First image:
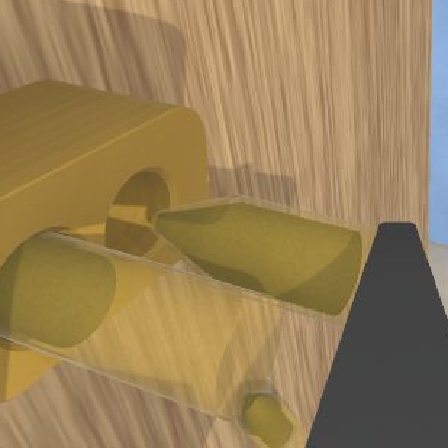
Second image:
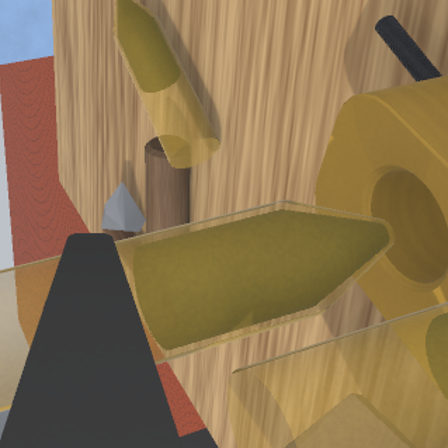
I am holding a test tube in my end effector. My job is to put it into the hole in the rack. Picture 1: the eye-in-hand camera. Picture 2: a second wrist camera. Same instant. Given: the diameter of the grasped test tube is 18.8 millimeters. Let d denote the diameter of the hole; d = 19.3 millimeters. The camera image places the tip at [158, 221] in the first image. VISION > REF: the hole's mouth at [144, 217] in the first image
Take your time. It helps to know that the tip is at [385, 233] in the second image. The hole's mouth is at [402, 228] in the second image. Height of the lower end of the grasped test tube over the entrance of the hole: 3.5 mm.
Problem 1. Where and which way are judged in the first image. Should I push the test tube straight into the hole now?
Yes. It's lined up and straight, so push it straight in.
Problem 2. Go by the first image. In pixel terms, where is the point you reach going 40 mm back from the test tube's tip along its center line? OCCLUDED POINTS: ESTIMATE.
[334, 270]
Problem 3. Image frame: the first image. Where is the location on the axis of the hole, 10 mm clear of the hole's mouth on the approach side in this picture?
[184, 228]
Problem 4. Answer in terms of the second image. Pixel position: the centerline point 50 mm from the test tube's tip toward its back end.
[105, 310]
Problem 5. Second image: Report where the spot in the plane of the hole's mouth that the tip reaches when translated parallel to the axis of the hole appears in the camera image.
[402, 228]
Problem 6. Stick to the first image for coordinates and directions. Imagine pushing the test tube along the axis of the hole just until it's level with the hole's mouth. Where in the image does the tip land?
[144, 217]
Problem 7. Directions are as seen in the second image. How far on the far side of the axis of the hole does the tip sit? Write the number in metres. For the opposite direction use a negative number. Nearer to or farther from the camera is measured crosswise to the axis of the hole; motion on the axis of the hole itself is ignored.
0.000
